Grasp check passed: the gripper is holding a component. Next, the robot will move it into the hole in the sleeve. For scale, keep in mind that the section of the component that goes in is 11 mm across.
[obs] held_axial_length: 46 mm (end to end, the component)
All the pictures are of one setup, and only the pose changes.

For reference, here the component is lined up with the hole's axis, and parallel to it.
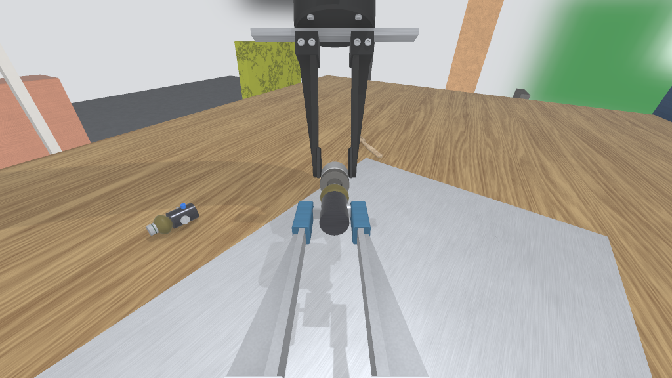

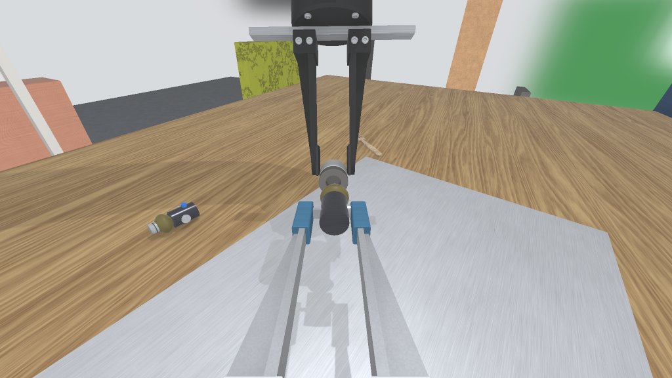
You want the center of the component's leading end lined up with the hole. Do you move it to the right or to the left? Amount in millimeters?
Left, 1 mm
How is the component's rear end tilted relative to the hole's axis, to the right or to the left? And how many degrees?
0 degrees

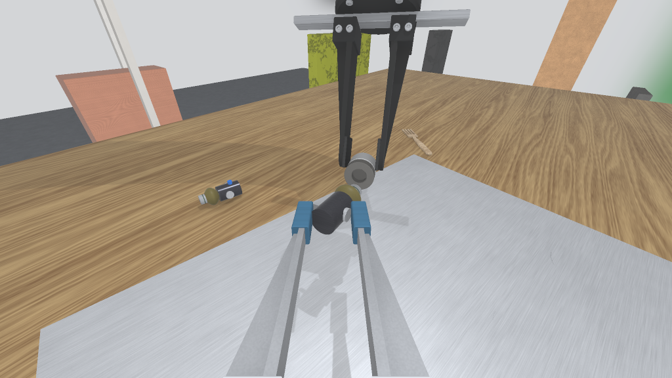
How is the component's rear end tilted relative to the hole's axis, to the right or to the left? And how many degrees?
Left, 15 degrees

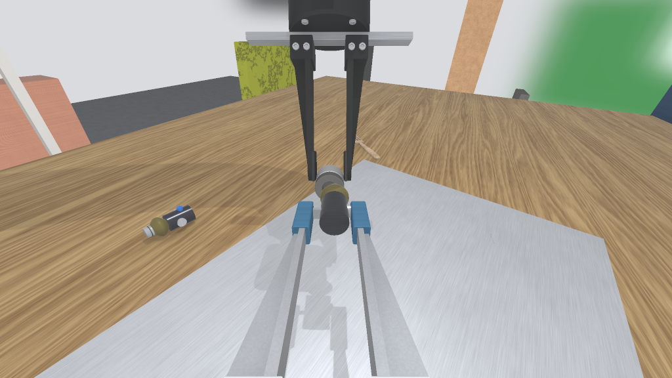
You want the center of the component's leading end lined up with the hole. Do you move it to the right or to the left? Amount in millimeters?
Left, 4 mm
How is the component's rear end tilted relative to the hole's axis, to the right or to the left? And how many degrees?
0 degrees
